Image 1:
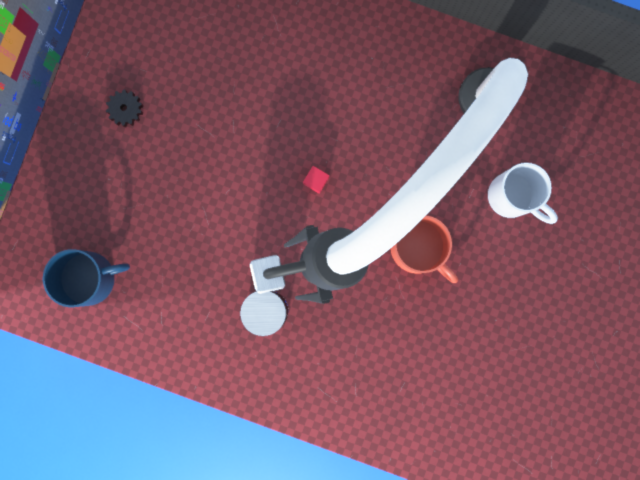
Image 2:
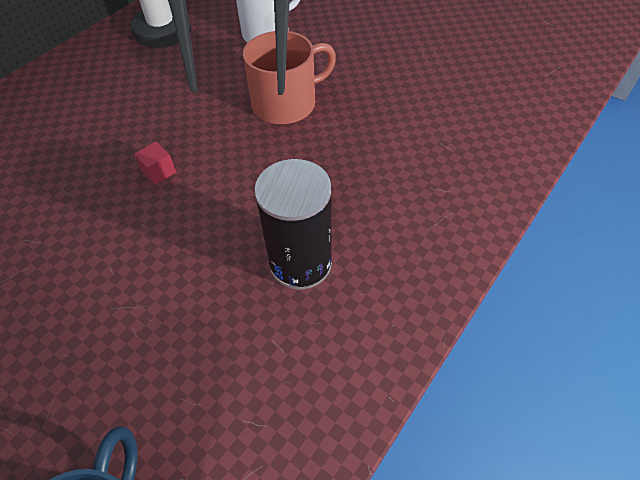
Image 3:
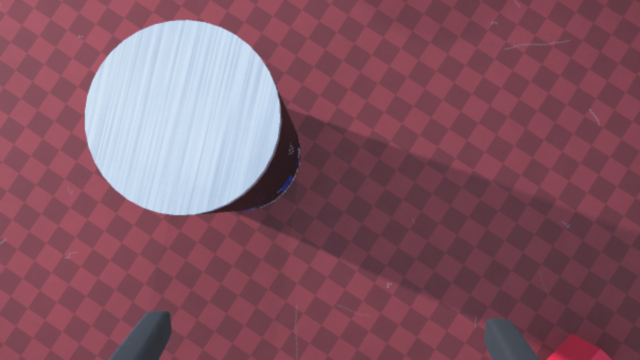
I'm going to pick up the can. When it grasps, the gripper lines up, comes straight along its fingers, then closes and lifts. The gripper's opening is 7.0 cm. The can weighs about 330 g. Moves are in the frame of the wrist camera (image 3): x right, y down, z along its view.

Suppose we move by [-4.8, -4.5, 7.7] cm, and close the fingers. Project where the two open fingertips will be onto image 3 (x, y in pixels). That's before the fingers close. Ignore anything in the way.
[101, 146] and [288, 149]

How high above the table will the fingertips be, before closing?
10.2 cm

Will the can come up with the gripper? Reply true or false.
true

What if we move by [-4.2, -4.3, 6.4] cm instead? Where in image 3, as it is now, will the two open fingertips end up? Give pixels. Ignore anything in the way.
[105, 148] and [304, 152]

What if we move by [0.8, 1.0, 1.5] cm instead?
[219, 344] and [496, 350]

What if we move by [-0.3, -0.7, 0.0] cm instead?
[158, 291] and [472, 298]
